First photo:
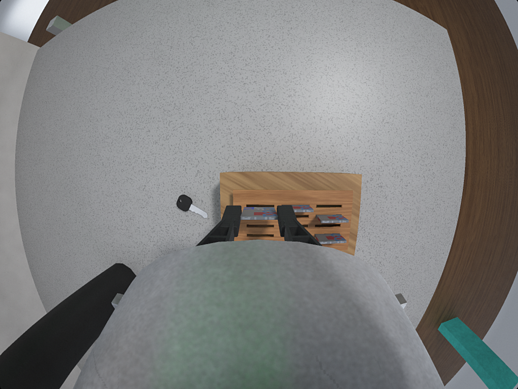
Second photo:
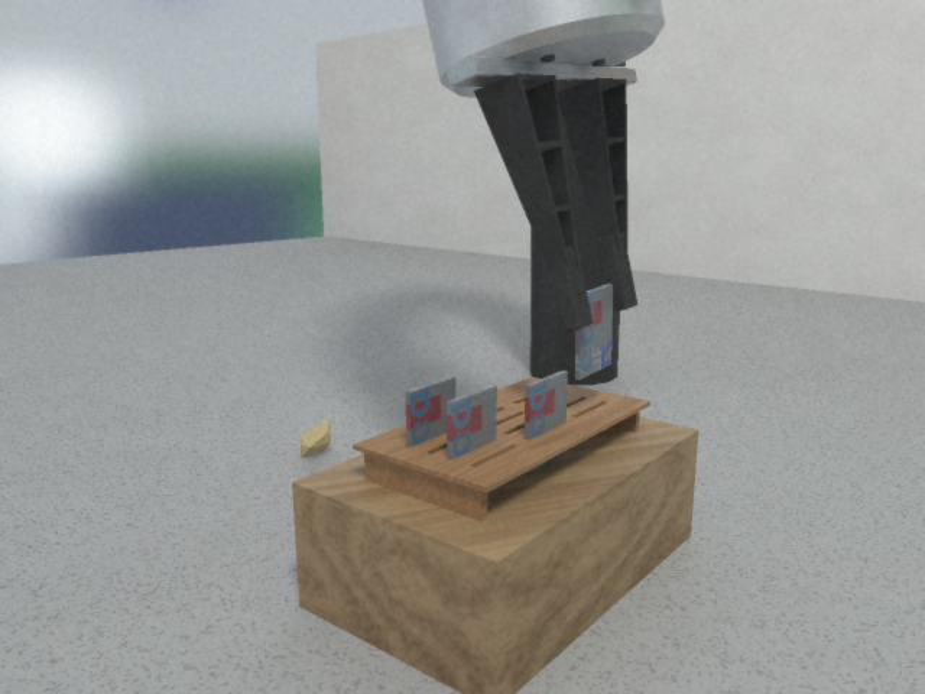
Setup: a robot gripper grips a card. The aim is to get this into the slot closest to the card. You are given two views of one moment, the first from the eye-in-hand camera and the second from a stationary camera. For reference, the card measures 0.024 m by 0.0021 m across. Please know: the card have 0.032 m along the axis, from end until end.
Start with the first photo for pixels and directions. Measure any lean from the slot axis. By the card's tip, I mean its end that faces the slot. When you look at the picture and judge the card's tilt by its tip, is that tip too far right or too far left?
The tip is too far left.

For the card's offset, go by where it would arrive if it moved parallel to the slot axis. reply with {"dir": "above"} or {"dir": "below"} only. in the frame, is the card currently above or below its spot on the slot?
{"dir": "above"}
